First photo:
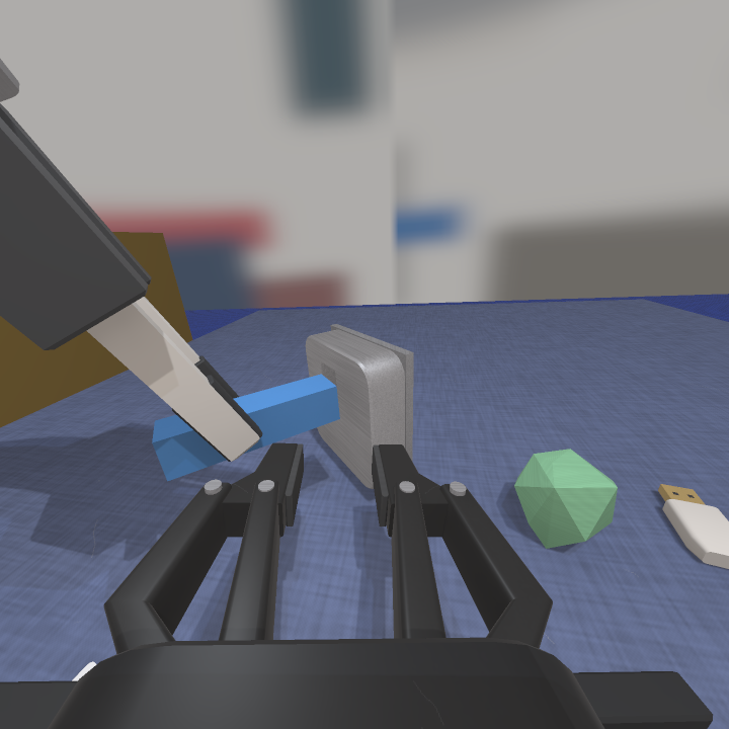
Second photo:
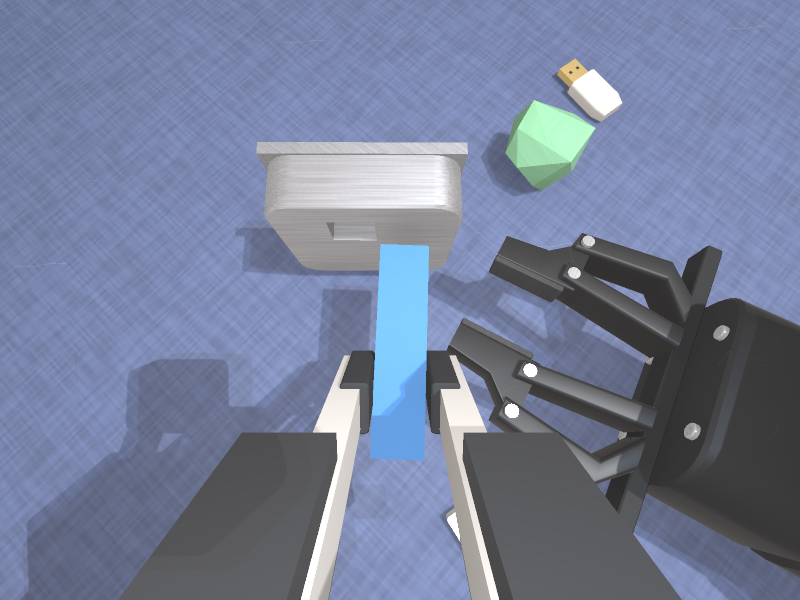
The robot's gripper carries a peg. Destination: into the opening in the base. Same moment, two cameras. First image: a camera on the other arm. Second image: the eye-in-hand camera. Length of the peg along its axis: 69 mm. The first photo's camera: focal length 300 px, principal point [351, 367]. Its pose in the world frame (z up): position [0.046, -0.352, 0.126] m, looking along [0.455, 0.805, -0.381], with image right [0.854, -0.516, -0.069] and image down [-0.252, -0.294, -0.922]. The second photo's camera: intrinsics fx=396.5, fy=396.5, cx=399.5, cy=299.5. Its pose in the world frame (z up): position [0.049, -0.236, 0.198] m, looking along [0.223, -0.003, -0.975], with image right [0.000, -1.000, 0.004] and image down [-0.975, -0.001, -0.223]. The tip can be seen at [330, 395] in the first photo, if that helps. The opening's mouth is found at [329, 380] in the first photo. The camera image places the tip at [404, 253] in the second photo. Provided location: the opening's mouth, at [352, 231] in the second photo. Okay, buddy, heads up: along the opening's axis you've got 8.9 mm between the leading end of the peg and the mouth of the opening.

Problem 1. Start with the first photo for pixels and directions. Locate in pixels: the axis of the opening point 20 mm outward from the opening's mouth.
[293, 391]
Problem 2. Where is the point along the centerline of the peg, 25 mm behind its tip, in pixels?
[278, 412]
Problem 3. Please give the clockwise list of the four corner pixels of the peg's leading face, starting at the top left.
[321, 373], [336, 386], [340, 419], [325, 404]
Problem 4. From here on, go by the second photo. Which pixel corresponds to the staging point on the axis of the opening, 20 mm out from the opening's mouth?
[351, 283]
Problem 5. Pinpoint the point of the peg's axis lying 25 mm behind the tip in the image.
[402, 320]
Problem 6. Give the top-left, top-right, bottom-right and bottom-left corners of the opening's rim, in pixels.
[325, 222], [374, 222], [376, 240], [333, 240]
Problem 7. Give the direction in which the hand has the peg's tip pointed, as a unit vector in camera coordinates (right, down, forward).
[0.04, -0.98, 0.22]
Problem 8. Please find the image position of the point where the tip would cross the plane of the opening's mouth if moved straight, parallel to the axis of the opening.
[404, 230]
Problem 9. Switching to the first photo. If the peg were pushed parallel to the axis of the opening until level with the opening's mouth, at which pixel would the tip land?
[346, 390]
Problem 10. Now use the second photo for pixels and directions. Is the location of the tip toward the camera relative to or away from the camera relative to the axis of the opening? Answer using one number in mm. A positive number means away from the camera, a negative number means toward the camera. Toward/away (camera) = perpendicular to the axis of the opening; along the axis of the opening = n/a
-3
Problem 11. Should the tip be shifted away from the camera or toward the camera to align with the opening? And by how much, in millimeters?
away, 3 mm
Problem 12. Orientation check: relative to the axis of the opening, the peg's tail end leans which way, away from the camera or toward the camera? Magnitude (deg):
away, 1°
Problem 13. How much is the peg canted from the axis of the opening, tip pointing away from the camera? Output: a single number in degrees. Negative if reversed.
-1
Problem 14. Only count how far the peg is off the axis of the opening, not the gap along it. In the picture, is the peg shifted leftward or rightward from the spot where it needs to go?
It's shifted rightward.
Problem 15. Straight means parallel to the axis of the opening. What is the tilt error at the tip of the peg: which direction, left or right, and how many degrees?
Right, 2°
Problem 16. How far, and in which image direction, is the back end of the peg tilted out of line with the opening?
2° to the left
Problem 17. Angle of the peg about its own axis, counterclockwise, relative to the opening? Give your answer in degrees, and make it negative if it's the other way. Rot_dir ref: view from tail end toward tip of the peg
0
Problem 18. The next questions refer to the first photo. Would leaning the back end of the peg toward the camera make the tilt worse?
No
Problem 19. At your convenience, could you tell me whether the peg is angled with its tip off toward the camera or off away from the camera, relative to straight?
Toward
